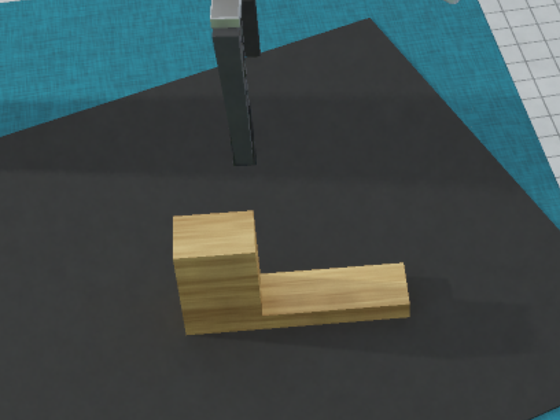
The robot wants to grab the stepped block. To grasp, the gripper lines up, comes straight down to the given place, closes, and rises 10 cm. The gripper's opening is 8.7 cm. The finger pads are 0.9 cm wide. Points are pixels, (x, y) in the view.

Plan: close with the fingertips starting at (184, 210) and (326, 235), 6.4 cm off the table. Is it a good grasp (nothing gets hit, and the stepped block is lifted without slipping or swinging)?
No.
